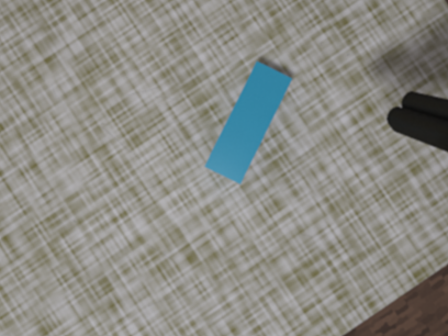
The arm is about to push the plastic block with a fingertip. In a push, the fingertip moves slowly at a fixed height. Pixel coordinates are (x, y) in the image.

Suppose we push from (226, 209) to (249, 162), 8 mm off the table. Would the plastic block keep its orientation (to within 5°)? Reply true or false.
false
